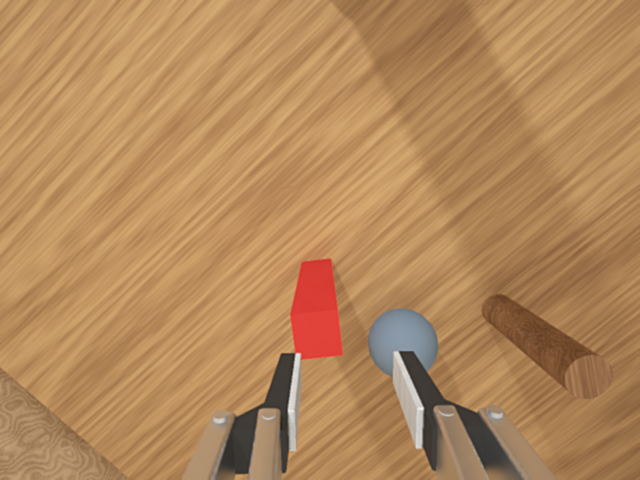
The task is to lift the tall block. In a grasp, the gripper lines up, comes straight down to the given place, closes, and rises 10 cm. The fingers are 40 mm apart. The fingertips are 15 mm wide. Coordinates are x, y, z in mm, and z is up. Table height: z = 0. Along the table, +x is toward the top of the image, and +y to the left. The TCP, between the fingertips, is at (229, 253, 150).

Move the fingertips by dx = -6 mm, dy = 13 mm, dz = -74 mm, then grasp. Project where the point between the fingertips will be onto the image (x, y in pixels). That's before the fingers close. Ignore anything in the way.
(317, 317)

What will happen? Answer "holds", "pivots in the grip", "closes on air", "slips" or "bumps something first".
holds

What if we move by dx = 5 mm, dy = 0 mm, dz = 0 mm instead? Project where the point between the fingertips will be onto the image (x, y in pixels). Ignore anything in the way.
(348, 357)

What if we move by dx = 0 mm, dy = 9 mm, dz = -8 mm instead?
(325, 359)
